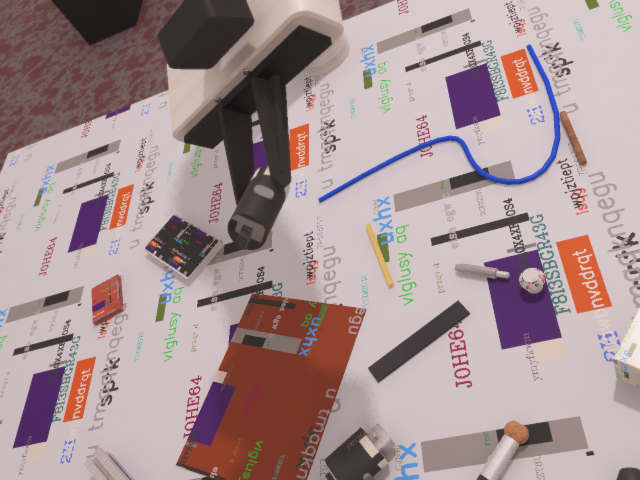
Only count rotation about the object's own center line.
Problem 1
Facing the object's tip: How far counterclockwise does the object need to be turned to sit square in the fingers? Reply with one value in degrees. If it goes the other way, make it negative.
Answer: -25
